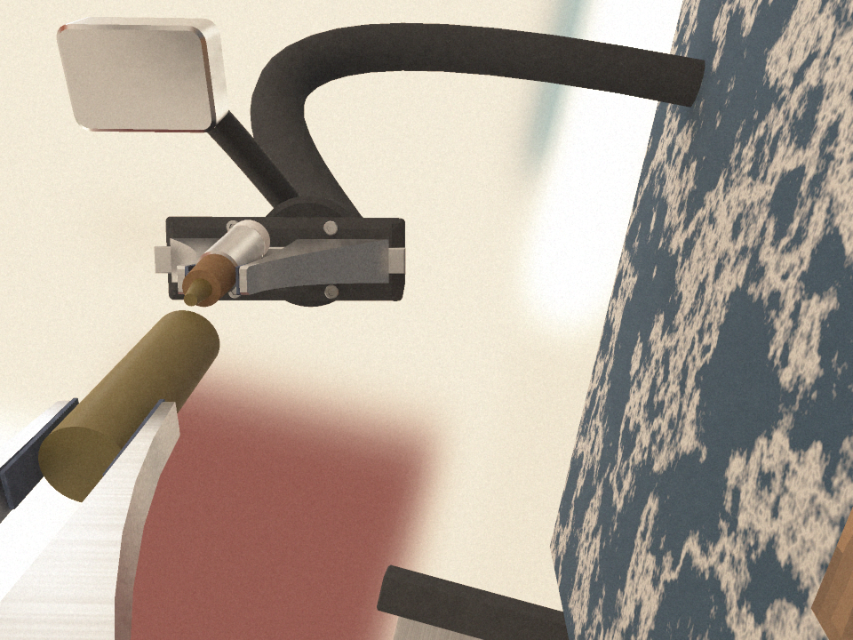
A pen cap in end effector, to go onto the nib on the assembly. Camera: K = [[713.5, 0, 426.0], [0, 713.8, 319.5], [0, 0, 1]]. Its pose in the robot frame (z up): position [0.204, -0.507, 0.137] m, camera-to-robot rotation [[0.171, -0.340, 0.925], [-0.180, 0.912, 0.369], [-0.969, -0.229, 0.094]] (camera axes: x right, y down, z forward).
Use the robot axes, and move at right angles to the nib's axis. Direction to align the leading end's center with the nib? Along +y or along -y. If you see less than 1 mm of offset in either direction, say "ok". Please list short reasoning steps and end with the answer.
Move right ≈ 1.7 mm, along [0.14, -0.18, -0.97]
Move down in the image ≈ -9.2 mm, along [0.03, 0.98, -0.18]
y: 1.7 × -0.18 + -9.2 × 0.98 = -9.3 mm
Answer: -y
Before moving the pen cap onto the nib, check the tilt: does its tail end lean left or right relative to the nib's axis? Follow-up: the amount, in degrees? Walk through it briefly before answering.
Leading end at [187, 340]
30 mm back along its center line: [130, 409]
If it were straight, that would be at [129, 406]
The difference has a component of 0.6 px right
At about 5.53 px/mm, that's 0.6 / 5.53 = 0.1 mm
Its tail end leans asin(0.1 / 30) = 0° that way
Answer: 0°
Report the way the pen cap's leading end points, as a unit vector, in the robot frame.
[0.99, -0.02, 0.15]
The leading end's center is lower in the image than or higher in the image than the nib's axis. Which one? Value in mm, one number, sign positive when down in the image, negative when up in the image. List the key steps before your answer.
Leading end at [187, 340], nib at [190, 300]
Gap along the axis ≈ 0.3 mm
Pushed straight on, it lands at [187, 339]
Its miss has a component of 40.0 px down in the image
Scale that way ≈ 4.35 px/mm
Offset = 40.0 / 4.35 = 9.2 mm
Answer: 9.2
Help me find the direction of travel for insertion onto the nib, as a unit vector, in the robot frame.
[0.99, 0.00, 0.14]
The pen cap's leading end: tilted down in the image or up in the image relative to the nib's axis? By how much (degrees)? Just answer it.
up, 1°
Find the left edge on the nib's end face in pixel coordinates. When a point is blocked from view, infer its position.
[183, 300]
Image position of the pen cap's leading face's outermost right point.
[220, 340]
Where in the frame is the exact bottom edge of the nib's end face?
[191, 306]
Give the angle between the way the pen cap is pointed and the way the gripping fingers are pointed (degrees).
0°
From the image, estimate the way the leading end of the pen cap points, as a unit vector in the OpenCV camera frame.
[0.03, -0.39, 0.92]
